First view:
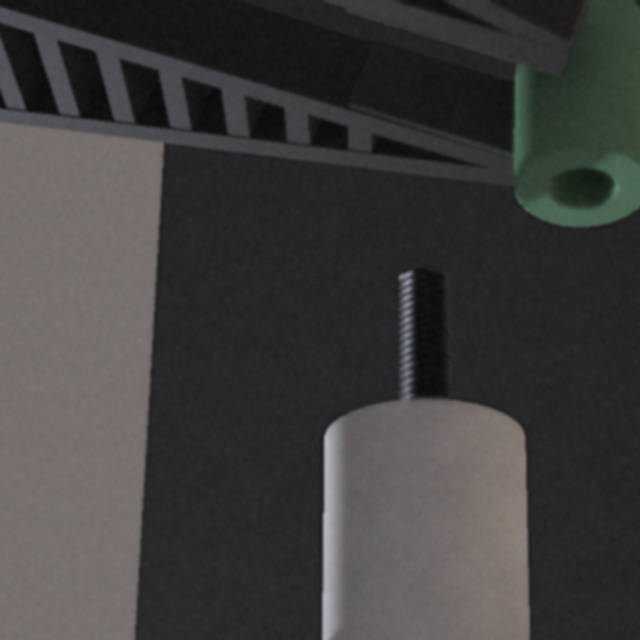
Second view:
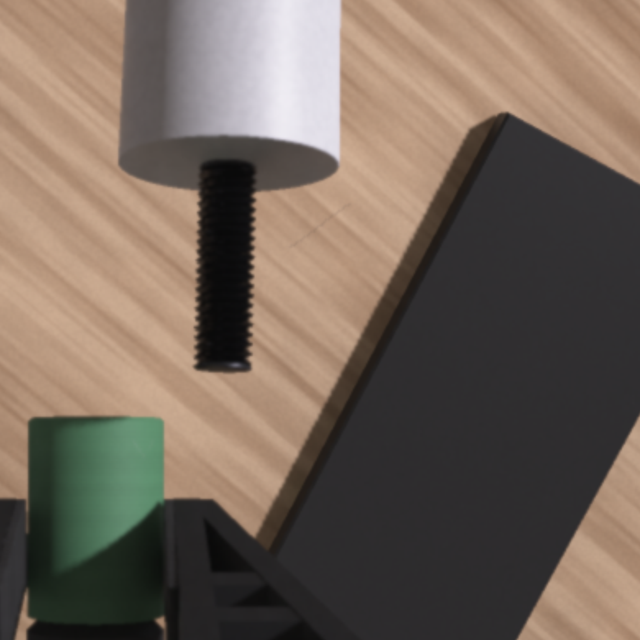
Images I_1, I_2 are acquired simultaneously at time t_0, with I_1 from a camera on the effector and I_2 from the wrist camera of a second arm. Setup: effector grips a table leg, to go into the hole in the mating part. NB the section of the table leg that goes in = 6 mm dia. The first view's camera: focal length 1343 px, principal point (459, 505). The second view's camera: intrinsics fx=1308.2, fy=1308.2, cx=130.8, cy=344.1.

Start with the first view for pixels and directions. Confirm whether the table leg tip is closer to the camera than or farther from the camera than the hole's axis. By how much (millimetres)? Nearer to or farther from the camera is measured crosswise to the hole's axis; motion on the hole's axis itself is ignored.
Farther, 11.5 mm
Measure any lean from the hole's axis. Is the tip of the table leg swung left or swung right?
It's swung left.
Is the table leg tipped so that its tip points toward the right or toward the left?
Its tip points toward the left.
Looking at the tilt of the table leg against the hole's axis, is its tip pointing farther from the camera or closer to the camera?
Closer
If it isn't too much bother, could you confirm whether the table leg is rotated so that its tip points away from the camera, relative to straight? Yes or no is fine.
No
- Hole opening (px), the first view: (583, 189)
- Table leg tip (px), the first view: (424, 277)
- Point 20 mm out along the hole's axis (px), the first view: (585, 351)
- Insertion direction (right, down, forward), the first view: [0.02, -0.93, 0.38]
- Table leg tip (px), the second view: (222, 370)
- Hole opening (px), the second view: (96, 417)
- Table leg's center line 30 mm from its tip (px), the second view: (230, 74)
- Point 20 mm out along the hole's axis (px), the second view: (96, 238)
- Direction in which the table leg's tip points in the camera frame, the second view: [-0.04, 0.99, -0.12]
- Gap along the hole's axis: 4.3 mm
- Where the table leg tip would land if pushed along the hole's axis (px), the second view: (222, 413)
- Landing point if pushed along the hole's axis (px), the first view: (425, 246)
